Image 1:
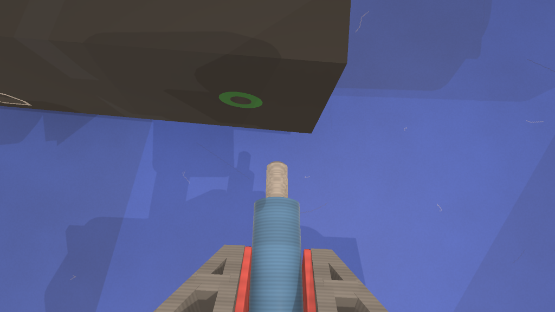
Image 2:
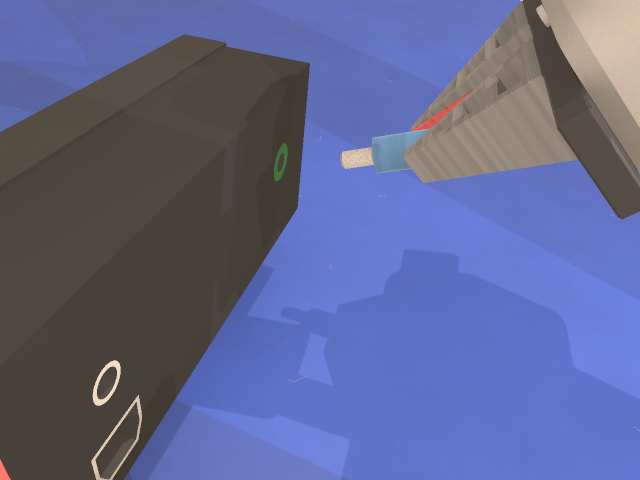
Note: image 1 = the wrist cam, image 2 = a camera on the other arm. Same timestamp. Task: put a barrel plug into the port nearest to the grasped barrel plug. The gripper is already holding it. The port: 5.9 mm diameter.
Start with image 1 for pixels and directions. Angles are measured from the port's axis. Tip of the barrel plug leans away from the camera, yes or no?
Yes

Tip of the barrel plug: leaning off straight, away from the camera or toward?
Away

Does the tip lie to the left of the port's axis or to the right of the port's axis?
right

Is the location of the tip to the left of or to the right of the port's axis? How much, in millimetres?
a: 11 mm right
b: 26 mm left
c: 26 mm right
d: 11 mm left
a
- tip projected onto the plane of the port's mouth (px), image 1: [282, 105]
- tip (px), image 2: [341, 160]

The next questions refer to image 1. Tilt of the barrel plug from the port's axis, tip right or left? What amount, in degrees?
2.8° left
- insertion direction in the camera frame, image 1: [0.10, -0.99, 0.14]
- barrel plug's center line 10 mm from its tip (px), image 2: [372, 156]
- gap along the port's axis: 16 mm
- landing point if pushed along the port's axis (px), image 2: [292, 149]
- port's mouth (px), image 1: [240, 100]
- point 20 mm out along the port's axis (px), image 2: [343, 177]
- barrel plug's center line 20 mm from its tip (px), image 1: [276, 242]
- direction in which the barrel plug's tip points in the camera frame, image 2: [-0.95, 0.10, 0.31]
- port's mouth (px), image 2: [280, 162]
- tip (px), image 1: [277, 164]
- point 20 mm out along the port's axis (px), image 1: [232, 173]
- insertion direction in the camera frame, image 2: [-0.95, -0.25, 0.18]

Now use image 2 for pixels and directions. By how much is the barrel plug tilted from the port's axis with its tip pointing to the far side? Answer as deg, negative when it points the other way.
5.7

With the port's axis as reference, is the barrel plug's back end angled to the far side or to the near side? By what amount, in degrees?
5.7° to the near side
